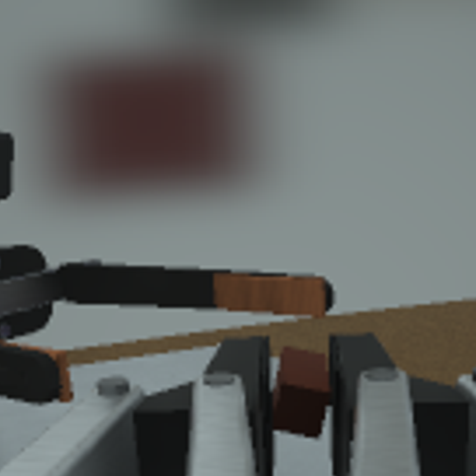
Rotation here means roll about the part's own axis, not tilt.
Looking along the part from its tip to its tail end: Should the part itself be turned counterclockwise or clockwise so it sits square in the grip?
Clockwise
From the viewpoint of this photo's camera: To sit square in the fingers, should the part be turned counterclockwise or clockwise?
Counterclockwise
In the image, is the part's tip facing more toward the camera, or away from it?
Away
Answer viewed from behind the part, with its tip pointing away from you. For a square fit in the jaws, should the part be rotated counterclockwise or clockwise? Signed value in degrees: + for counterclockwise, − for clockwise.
14
